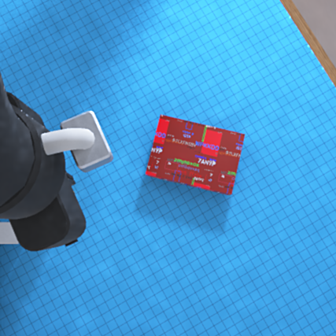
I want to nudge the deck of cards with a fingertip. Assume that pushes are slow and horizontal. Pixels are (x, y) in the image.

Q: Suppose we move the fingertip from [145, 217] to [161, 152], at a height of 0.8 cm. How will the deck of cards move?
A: It slides, and turns clockwise by about 30° (seen from above).
